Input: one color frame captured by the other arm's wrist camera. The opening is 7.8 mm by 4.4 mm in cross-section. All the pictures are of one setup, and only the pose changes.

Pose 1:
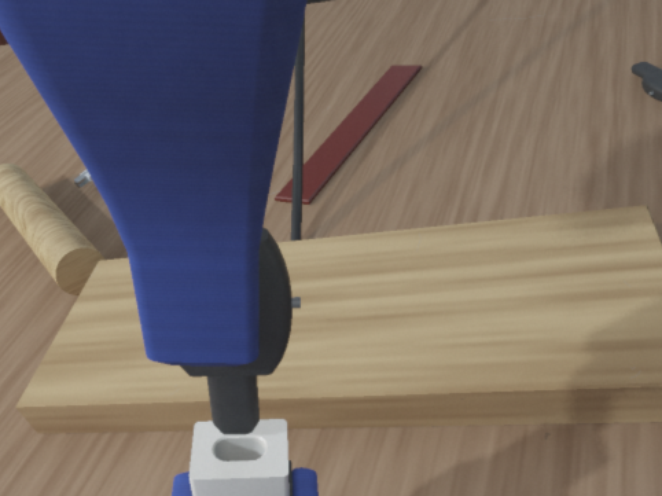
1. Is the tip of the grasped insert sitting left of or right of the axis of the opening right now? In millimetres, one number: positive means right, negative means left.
-0.1

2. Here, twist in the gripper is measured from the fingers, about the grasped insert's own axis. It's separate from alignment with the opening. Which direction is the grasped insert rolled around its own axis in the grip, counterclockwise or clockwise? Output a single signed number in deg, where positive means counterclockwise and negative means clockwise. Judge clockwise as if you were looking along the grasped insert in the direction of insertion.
0.1

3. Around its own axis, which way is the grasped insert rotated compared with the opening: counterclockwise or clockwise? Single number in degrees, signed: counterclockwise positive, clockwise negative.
-1.3

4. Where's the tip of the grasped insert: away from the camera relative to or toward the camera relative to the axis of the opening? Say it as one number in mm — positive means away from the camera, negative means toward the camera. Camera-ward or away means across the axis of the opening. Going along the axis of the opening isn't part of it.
2.0

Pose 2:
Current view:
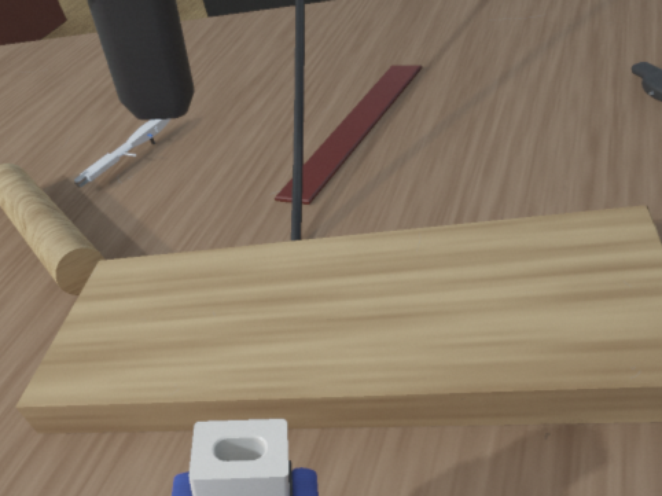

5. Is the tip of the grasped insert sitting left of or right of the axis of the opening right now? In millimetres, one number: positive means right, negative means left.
-4.1

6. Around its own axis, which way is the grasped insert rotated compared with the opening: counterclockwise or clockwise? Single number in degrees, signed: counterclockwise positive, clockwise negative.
-1.7

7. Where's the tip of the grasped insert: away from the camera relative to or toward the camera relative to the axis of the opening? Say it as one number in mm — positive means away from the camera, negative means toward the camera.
-0.8

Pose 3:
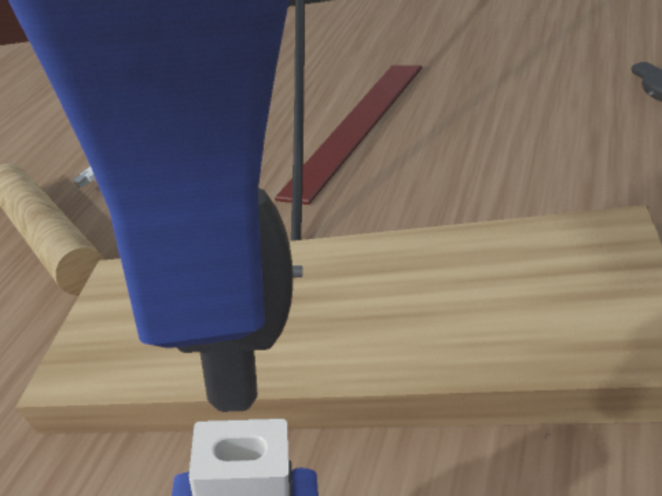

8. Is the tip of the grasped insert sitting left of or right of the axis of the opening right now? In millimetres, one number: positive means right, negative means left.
-0.3

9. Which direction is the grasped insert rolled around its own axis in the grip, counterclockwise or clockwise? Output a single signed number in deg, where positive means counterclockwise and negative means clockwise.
-9.2

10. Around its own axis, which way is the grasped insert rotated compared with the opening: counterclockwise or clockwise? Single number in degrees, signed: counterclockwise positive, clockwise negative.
0.0

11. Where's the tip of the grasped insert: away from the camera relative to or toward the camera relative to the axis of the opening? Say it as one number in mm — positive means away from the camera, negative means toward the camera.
-0.2

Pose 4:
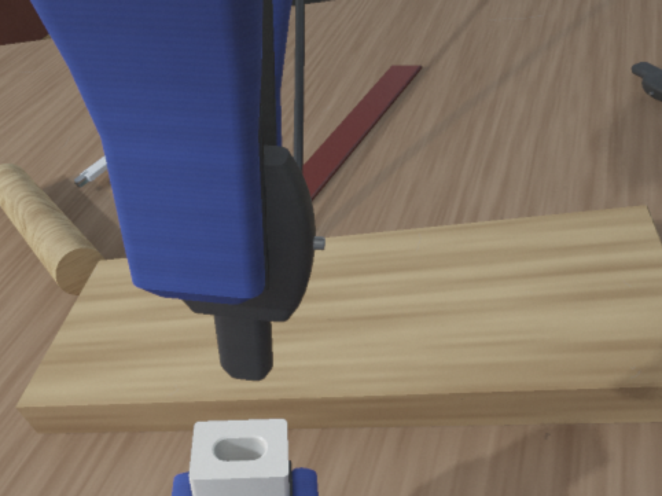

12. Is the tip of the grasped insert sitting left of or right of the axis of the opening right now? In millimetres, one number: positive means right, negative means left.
2.1

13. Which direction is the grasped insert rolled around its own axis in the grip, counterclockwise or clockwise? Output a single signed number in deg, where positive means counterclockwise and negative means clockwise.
0.0

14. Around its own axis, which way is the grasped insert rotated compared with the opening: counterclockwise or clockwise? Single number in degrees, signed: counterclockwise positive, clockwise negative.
-11.4

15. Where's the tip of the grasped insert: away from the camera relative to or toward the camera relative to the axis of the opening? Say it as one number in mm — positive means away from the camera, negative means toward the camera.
-0.6

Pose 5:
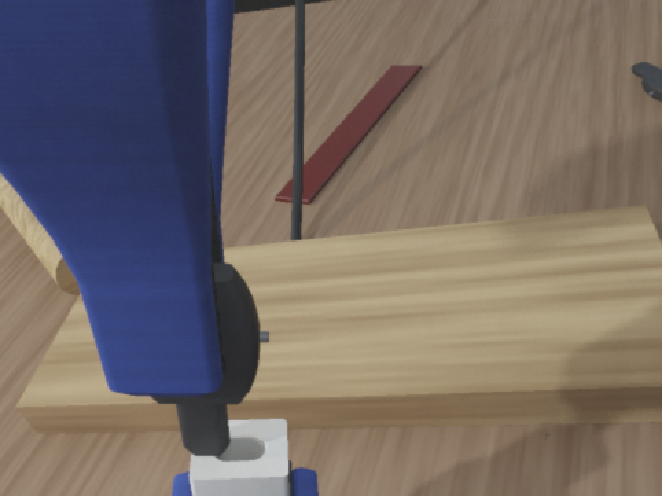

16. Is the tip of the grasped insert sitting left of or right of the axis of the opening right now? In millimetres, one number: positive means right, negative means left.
-4.8

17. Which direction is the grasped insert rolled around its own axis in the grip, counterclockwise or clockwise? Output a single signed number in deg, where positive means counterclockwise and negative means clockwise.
0.0

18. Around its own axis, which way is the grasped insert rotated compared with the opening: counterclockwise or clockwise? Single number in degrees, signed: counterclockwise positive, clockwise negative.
-2.8

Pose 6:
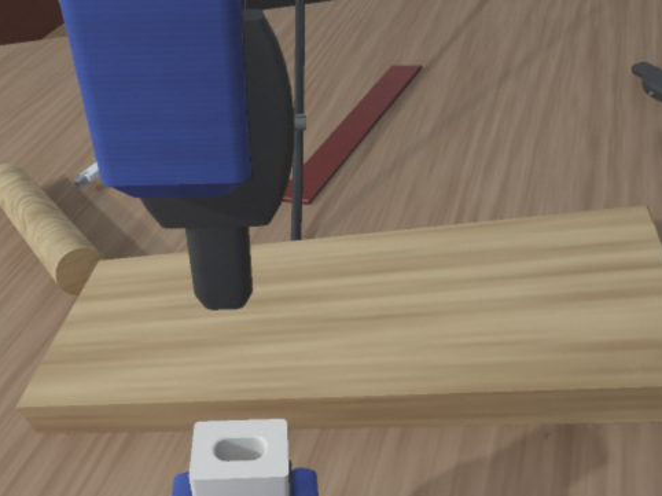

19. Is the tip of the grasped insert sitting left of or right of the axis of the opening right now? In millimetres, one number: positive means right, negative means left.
0.0

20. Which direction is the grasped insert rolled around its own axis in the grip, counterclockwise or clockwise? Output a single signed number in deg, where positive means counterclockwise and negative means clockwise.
0.0

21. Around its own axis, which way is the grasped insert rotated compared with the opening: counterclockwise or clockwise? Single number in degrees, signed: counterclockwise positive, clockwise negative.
0.0

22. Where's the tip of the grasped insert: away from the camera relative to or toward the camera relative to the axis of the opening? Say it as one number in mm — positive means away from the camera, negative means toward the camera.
0.0
